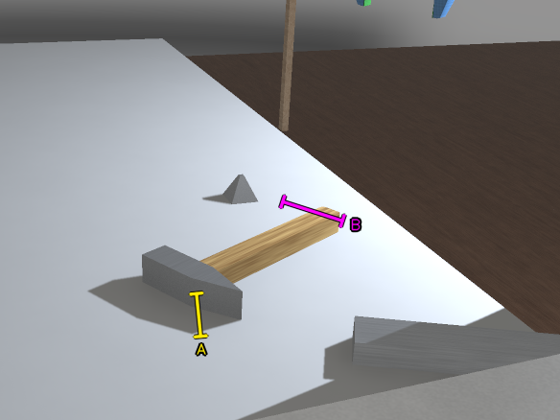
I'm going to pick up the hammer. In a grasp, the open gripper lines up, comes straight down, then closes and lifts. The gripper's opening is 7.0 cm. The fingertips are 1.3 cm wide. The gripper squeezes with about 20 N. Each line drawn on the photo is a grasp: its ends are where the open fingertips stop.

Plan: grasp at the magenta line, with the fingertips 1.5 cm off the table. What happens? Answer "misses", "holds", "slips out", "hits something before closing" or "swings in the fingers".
swings in the fingers
